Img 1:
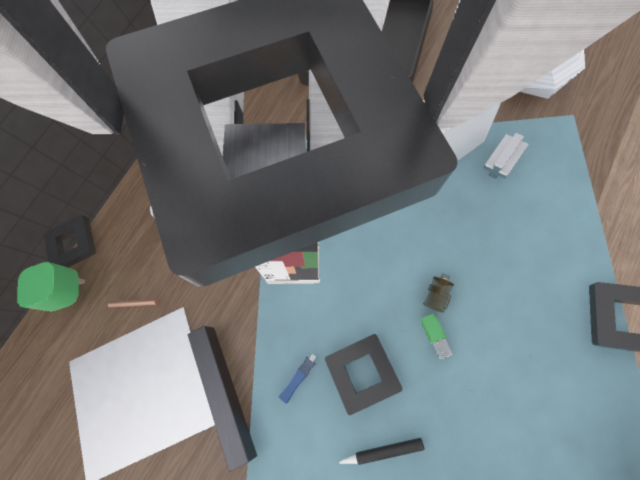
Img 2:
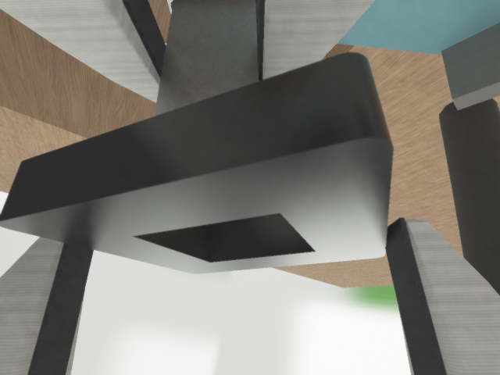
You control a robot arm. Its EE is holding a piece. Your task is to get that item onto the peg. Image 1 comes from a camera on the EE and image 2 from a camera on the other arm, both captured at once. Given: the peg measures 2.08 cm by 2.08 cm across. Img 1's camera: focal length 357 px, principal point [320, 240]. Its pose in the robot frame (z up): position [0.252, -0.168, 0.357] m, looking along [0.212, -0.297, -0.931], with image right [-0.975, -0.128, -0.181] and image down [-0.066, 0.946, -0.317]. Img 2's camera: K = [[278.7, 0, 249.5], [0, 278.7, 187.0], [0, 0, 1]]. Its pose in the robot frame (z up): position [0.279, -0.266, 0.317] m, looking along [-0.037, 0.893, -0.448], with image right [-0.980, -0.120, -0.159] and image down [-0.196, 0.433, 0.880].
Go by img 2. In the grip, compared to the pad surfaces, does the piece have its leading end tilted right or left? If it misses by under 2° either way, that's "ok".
ok
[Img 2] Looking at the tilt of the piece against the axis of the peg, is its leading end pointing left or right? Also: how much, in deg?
0°
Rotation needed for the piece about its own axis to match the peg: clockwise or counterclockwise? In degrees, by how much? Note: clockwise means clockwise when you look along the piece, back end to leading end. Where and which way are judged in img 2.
21° clockwise
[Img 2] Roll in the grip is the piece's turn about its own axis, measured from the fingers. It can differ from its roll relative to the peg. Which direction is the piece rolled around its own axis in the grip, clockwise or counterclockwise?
counterclockwise
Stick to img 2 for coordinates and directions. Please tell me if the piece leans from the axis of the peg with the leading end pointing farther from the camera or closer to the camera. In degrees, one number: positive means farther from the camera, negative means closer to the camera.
0
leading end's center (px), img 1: [277, 132]
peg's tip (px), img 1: [263, 159]
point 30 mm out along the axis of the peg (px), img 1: [235, 68]
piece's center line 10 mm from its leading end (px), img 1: [271, 102]
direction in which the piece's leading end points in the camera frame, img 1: [0.01, 0.30, 0.95]
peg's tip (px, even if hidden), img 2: [214, 150]
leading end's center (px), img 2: [235, 195]
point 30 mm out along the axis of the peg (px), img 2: [207, 290]
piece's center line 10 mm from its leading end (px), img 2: [235, 242]
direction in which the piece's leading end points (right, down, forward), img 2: [-0.02, -0.90, 0.43]
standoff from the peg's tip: 11 mm
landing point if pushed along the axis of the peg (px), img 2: [235, 149]
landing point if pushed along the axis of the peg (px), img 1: [283, 158]
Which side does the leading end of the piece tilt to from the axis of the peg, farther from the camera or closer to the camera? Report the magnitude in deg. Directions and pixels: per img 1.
0°
